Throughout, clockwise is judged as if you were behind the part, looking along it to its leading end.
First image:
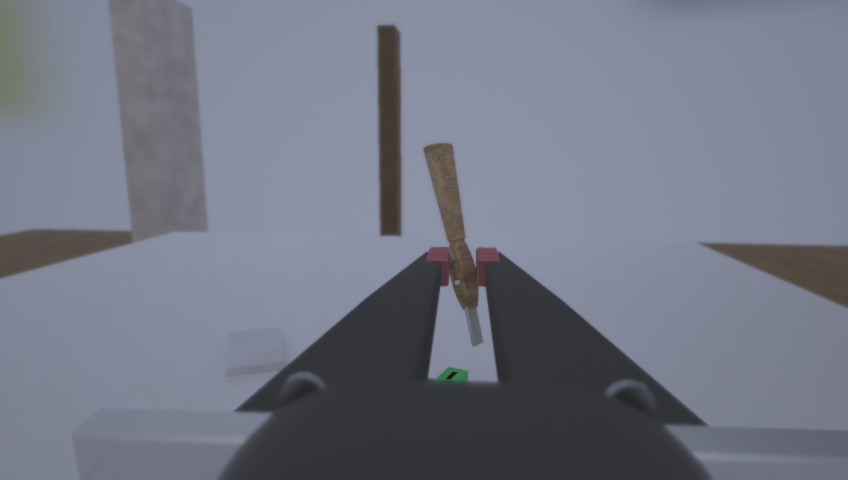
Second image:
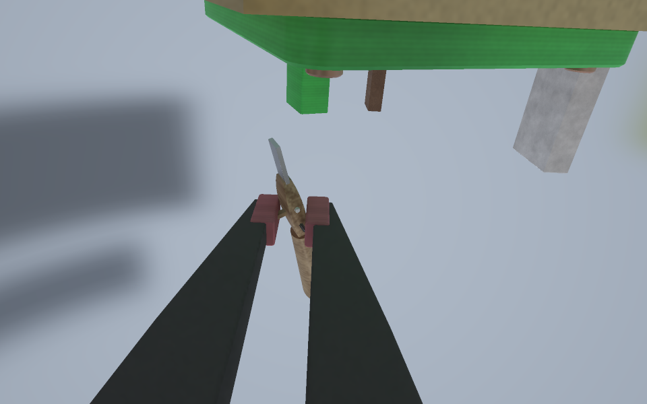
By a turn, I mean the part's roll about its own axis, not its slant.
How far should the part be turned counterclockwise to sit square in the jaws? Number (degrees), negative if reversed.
+28
